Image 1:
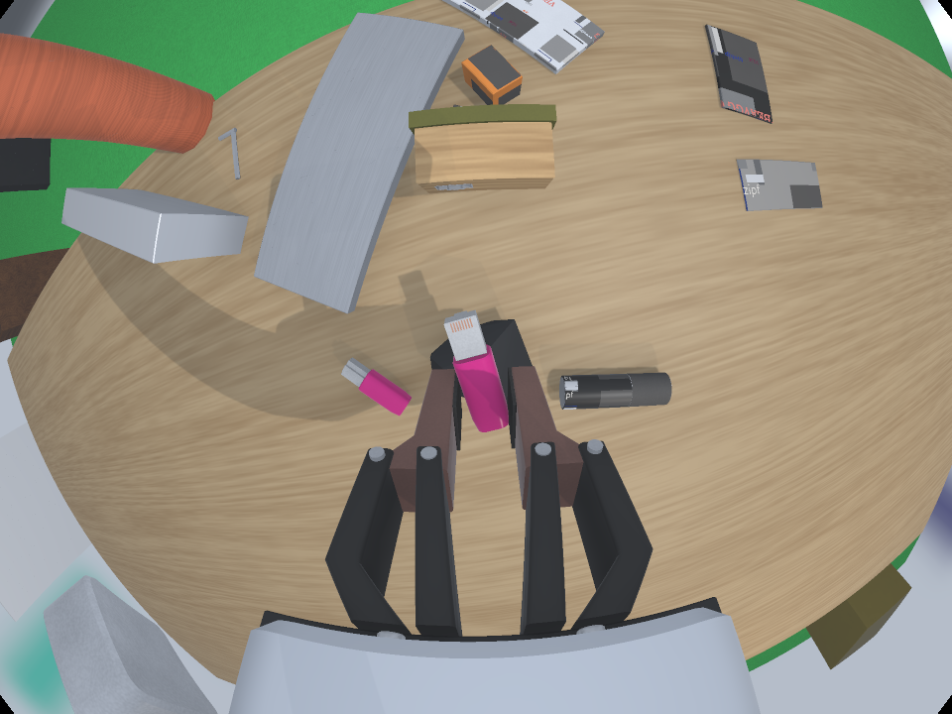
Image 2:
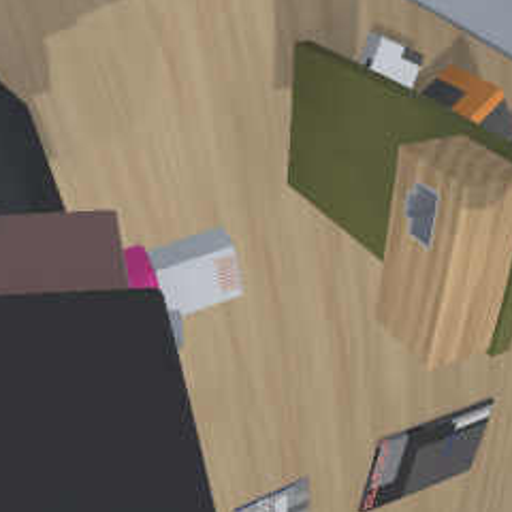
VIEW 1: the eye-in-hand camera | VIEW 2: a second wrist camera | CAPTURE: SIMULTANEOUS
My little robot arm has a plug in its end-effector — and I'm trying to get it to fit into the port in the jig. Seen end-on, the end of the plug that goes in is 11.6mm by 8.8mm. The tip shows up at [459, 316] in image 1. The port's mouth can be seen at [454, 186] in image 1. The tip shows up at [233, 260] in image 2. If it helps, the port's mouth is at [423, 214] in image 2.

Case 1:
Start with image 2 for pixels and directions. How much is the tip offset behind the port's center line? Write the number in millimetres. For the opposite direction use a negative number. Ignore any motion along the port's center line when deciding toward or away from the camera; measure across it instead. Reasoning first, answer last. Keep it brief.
Image 2: tip at [233, 260], port at [423, 214]
Image 1: tip at [459, 316], port at [454, 186]
Let g be the gap along the axis, d the offset away from image 2's camera, and s the offset downward in image 2
s ≈ 0.6 mm
In image 2 it looks 35.6 mm out along the axis: 0.79 g + 0.62 d = 35.6
In image 1 it looks -0.2 mm across the axis (right is positive): 0.64 d + 0.77 s = -0.2
Solving: g = 45.9 mm, d = -1.0 mm
So: -1.0

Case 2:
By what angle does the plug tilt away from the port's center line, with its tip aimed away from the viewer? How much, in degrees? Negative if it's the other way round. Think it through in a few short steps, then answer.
If it were straight, the plug would be seen about 66° from end-on
It's seen about 80° from end-on
Its back end leans 80 - 66 = 14° away from the viewer, so its tip points toward the viewer
So: -14
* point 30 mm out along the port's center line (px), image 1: [458, 270]
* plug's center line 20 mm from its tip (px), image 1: [475, 365]
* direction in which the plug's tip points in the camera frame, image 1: [-0.27, -0.88, -0.40]
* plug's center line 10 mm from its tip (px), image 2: [182, 277]
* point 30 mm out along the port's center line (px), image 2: [304, 241]
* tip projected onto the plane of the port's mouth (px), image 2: [426, 216]
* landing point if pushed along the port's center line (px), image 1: [453, 186]
